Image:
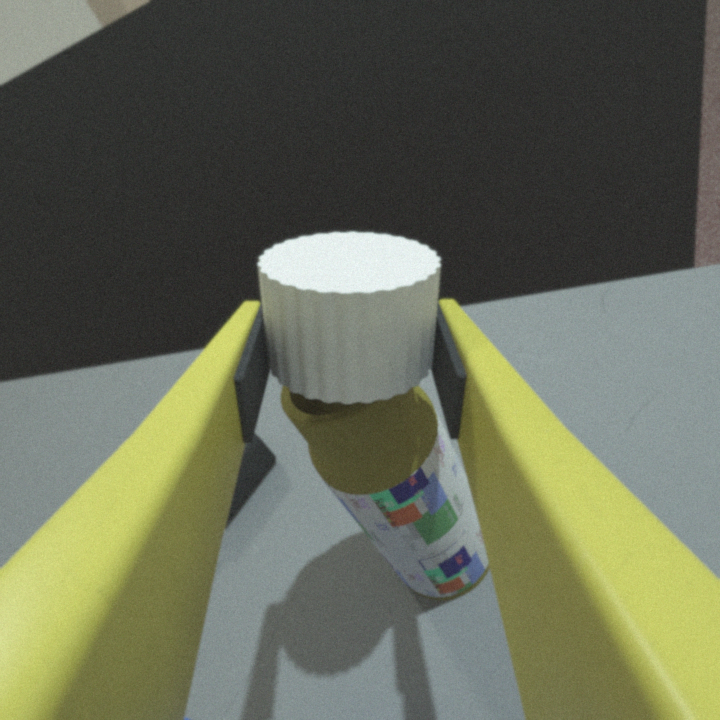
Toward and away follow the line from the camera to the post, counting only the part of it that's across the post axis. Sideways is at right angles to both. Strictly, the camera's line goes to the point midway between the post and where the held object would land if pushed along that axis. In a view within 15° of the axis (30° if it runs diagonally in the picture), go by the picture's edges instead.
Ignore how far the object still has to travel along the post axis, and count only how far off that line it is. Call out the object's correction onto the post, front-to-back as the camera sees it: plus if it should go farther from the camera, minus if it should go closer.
+10 mm
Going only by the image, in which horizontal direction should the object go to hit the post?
Leftward
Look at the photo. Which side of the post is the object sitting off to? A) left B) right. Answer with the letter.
B
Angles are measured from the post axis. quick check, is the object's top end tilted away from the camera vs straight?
yes
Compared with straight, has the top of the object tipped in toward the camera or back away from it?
It has tipped 4 degrees back away from the camera.
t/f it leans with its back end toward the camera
false
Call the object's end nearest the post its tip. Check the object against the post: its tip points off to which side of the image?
Left
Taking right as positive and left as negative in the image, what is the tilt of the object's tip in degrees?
-25°
